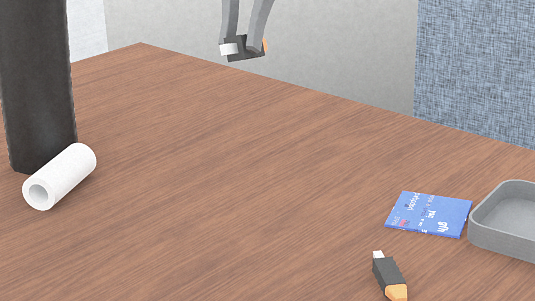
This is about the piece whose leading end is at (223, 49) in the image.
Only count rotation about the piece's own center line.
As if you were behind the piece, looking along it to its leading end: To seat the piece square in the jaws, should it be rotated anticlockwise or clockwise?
anticlockwise

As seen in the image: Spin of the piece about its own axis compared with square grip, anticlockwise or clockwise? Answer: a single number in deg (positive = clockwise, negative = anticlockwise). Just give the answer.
-15

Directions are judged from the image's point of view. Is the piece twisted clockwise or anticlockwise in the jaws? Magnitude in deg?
anticlockwise, 15 degrees
